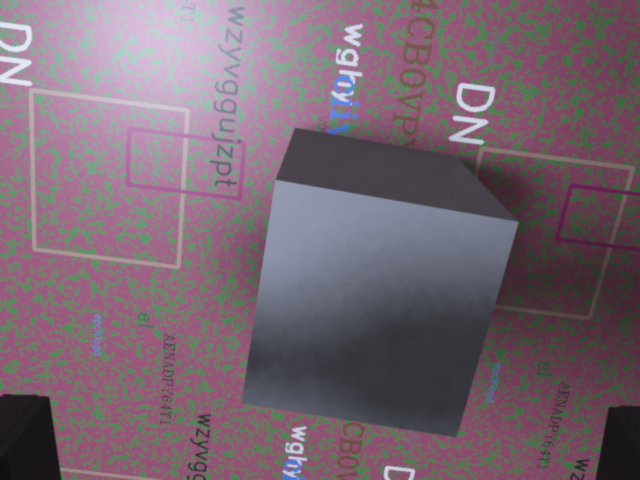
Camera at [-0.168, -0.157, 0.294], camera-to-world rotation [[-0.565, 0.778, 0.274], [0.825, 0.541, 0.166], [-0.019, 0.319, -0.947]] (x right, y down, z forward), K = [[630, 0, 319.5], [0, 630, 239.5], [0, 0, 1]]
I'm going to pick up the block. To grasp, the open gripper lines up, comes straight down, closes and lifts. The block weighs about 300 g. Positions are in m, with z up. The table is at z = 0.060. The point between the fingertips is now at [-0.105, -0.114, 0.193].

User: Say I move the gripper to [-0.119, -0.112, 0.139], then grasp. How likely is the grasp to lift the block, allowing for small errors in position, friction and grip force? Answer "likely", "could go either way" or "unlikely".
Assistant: likely

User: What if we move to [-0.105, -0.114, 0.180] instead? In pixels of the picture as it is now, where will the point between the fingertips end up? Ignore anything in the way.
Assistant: [327, 407]

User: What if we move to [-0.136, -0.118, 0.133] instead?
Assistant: [384, 218]

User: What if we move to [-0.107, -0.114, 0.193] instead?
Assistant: [334, 442]
